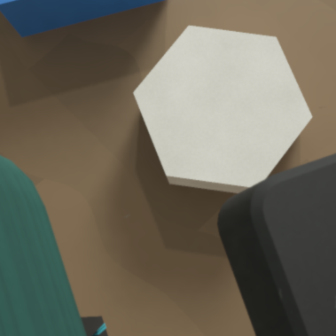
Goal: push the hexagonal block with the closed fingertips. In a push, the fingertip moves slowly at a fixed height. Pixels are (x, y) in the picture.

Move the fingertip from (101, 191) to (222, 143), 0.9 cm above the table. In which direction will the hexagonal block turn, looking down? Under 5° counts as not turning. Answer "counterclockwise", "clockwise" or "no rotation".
counterclockwise
